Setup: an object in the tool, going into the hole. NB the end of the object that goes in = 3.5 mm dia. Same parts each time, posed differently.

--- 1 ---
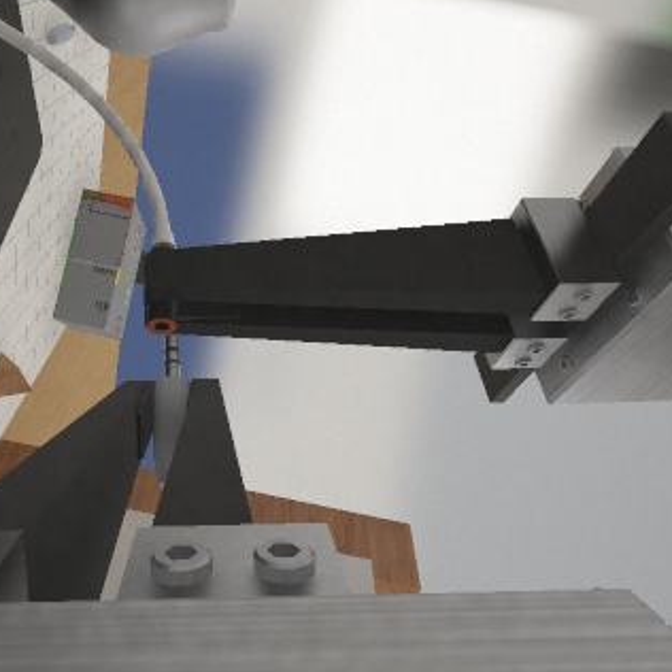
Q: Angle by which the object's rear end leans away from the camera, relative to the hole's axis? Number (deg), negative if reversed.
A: 1
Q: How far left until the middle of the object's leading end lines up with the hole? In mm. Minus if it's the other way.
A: 3
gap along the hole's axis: 4 mm

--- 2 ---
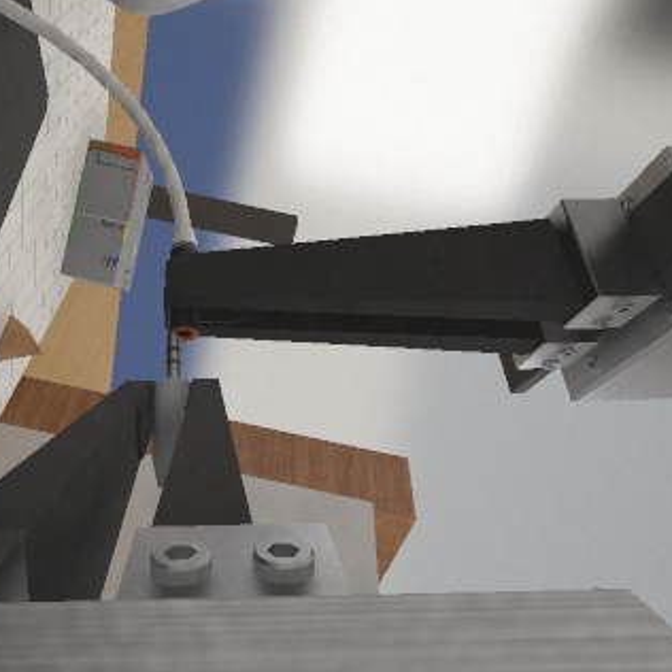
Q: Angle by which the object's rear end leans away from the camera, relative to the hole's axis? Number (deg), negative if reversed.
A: 0
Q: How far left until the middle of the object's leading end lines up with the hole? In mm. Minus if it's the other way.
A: -3
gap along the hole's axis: 0 mm
